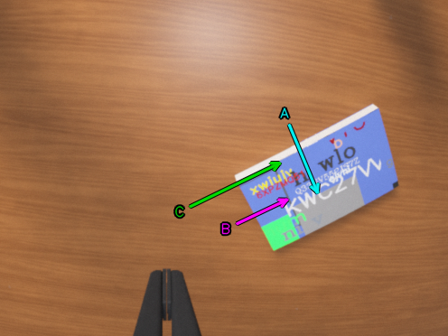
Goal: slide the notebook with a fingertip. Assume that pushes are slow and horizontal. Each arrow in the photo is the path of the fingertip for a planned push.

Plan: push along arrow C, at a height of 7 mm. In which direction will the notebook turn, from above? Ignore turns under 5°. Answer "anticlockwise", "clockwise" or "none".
clockwise
